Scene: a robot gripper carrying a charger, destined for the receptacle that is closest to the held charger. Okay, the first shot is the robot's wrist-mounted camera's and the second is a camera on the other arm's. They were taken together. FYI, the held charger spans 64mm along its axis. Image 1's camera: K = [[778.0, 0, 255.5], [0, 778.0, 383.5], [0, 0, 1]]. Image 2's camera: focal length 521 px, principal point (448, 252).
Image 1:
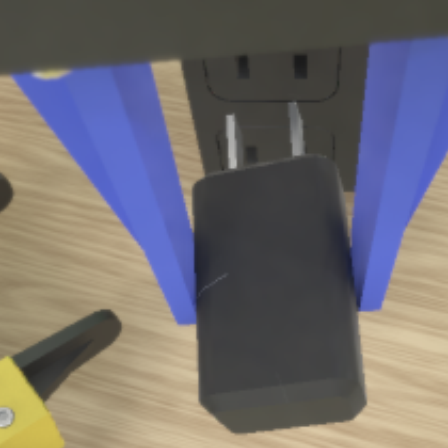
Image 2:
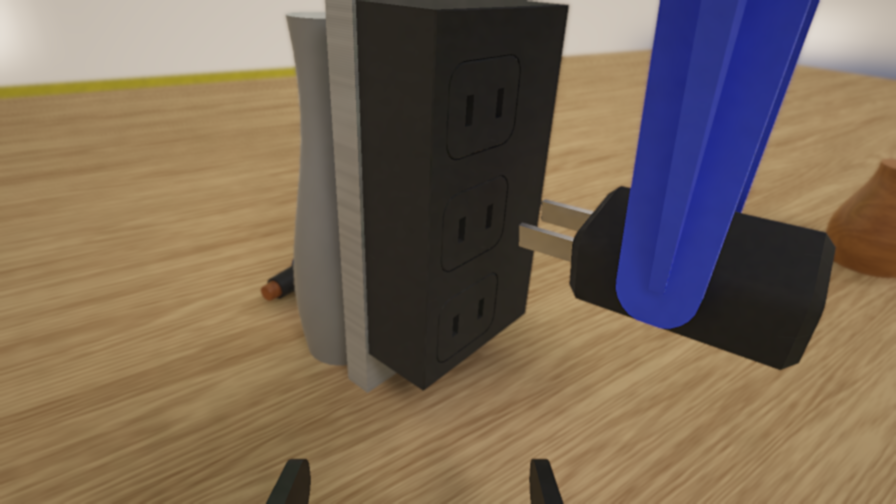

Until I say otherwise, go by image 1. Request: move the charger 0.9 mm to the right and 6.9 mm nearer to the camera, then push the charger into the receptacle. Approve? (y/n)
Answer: No. That move goes the wrong way. Swing the charger's back end 6° to the left, pivoting on its tip. Turn it 11° clockwise, as seen from its back end. Shift the charger 0.9 mm to the right and 6.9 mm further from the camera. Then push it straight in.

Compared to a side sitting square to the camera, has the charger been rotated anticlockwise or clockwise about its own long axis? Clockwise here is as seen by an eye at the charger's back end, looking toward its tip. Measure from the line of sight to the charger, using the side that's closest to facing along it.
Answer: Anticlockwise

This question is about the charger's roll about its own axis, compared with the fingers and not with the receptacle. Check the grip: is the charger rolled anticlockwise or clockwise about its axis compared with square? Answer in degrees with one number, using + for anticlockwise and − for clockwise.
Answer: 11
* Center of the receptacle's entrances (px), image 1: (271, 66)
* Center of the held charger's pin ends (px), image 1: (264, 116)
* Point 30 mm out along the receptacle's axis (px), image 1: (265, 187)
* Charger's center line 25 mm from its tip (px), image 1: (272, 224)
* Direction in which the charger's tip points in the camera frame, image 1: [-0.06, -0.94, 0.33]
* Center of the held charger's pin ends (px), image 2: (531, 221)
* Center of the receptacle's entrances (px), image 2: (475, 223)
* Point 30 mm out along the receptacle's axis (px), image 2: (568, 260)
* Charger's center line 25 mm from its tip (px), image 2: (626, 248)
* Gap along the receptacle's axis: 17.9 mm
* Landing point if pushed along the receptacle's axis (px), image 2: (476, 201)
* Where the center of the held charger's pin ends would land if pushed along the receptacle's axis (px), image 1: (268, 44)

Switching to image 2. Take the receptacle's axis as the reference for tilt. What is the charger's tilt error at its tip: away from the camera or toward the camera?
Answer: The tip is off by 5° toward the camera.

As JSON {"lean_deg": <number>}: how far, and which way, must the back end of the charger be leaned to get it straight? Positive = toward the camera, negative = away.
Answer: {"lean_deg": 5}

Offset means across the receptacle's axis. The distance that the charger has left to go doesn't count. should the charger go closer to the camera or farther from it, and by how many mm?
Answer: farther from the camera, 3.7 mm

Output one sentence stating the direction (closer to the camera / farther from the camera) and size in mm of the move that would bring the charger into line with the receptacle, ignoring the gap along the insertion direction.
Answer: Move it 3.7 mm farther from the camera.
